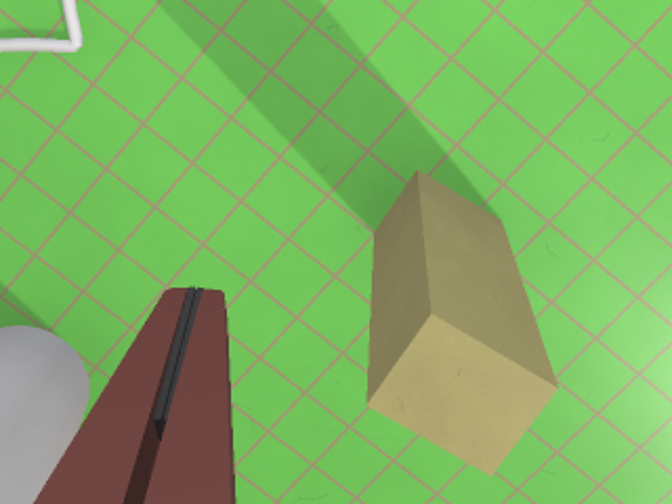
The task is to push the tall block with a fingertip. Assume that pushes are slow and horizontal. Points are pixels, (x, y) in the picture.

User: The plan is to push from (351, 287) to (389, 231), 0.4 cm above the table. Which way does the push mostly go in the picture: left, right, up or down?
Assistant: up

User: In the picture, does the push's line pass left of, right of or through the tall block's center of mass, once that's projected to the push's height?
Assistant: Left of it

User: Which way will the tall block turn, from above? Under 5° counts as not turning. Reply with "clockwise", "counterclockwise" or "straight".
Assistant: clockwise
